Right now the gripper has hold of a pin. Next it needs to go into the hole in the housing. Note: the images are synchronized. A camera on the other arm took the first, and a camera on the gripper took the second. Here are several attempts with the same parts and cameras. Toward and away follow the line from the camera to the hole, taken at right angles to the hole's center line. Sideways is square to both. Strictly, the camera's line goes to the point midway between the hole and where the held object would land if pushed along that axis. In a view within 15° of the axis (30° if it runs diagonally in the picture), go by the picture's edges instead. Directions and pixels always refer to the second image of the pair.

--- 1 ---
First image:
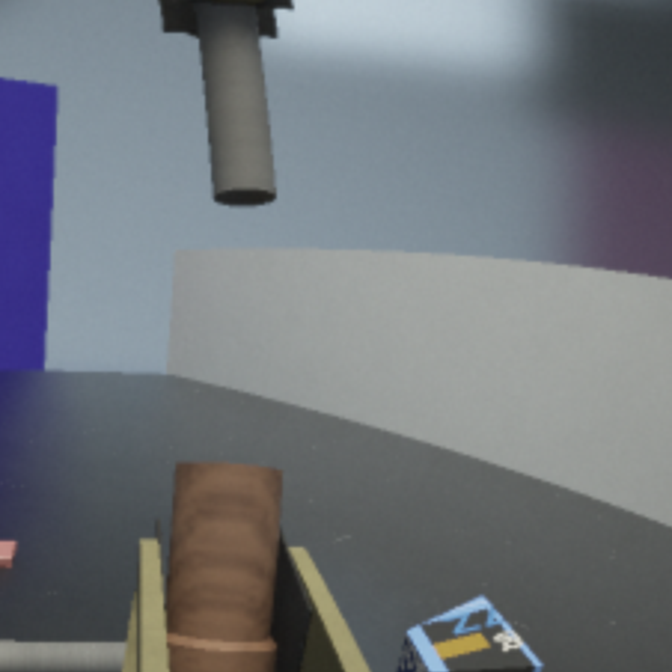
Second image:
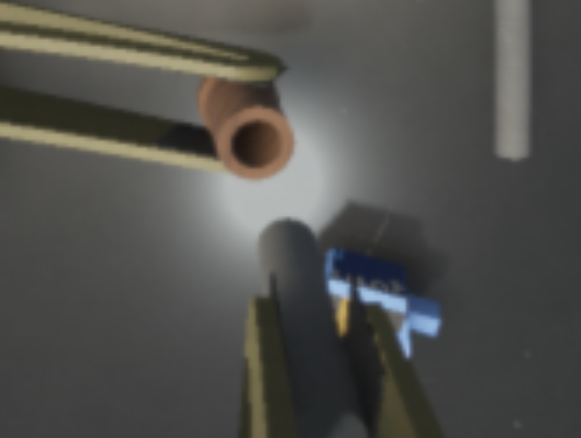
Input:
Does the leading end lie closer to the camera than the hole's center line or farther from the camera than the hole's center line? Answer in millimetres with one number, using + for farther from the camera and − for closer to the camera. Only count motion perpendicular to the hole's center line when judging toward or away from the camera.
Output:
+0.4
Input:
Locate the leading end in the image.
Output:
(287,246)
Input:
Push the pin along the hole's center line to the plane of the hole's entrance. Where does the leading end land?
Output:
(250,148)

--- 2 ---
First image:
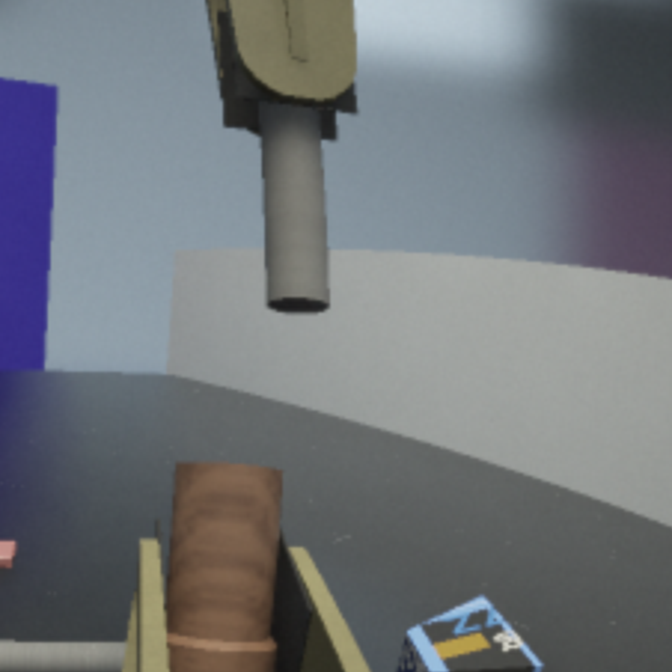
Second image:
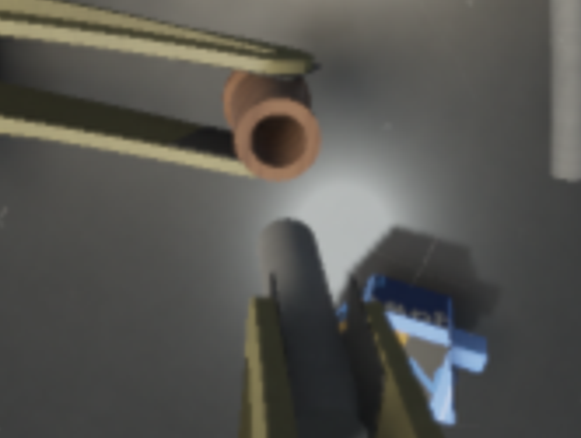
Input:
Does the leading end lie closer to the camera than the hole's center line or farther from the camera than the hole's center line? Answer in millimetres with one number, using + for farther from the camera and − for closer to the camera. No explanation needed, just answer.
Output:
+10.5
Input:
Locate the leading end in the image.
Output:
(287,246)
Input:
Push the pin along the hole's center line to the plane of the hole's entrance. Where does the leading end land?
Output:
(274,189)

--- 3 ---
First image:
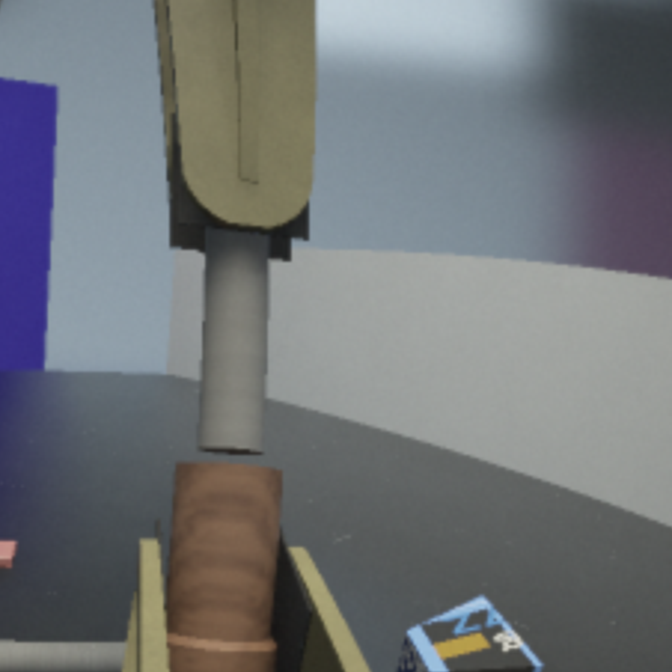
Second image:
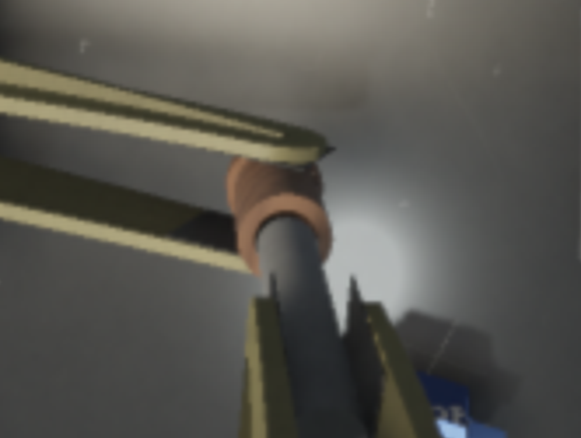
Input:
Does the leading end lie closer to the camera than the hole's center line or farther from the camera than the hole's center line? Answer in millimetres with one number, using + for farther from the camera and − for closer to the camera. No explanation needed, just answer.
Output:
0.0
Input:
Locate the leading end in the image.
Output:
(287,246)
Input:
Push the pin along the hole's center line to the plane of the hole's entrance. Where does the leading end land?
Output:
(285,240)
